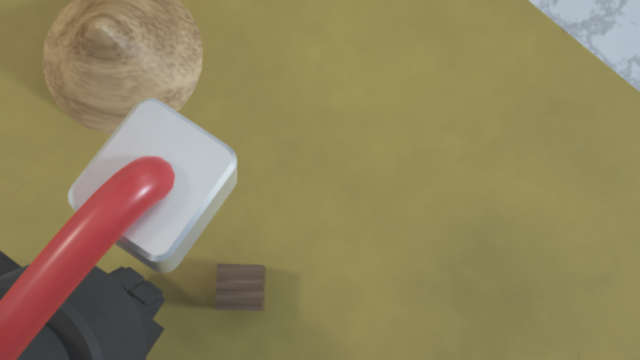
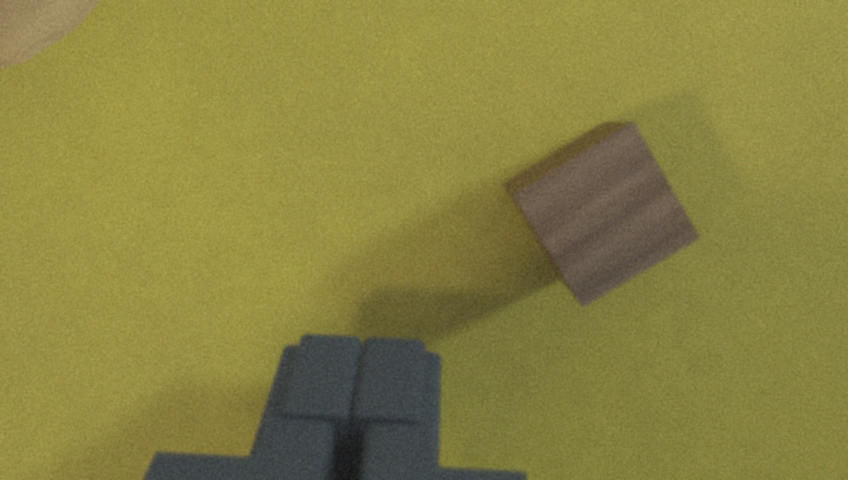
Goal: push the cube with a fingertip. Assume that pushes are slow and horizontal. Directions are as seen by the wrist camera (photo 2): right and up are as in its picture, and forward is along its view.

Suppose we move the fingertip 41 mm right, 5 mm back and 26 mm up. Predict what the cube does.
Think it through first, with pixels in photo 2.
The push goes from (363, 386) to (616, 234).
In photo 2, it goes mostly right.
The center of mass is at (593, 208).
The push's line passes below the center of mass.
Pushing right, below the center of mass, turns it counterclockwise.
Answer: It slides, and turns counterclockwise by about 55° (seen from above).

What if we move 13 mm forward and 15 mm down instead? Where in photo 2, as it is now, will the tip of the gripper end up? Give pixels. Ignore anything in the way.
(368, 452)

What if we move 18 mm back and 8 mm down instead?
(352, 469)
